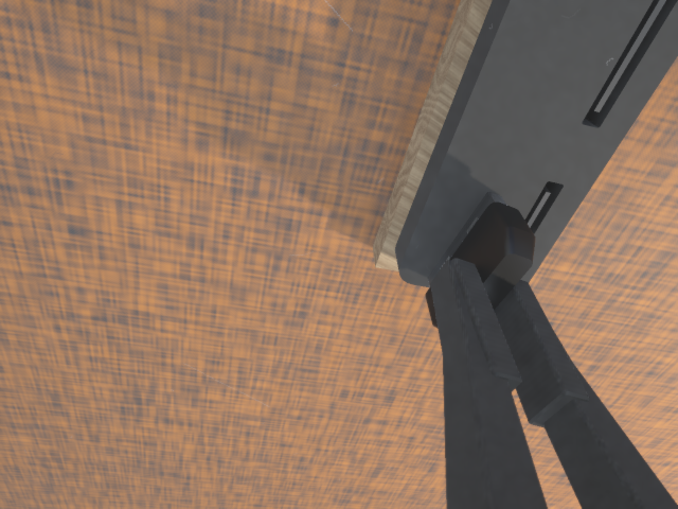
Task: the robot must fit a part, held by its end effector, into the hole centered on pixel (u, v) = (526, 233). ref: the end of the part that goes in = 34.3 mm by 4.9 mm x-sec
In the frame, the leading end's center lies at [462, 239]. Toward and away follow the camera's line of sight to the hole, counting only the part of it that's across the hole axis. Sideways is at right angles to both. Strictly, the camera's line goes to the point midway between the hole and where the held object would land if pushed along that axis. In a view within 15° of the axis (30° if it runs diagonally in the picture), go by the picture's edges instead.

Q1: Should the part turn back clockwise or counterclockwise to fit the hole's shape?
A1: counterclockwise
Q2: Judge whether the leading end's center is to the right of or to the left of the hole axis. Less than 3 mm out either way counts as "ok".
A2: Left
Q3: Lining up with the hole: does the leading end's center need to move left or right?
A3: Right
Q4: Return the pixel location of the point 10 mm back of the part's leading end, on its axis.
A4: [470, 260]
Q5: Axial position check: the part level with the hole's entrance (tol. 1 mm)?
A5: Yes
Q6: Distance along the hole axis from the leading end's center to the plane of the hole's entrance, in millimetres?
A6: 0.1 mm
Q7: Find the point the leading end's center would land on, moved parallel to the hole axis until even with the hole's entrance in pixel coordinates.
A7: [462, 239]
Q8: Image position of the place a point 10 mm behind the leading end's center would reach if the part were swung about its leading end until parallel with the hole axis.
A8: [470, 260]
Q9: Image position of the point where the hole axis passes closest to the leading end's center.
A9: [526, 233]
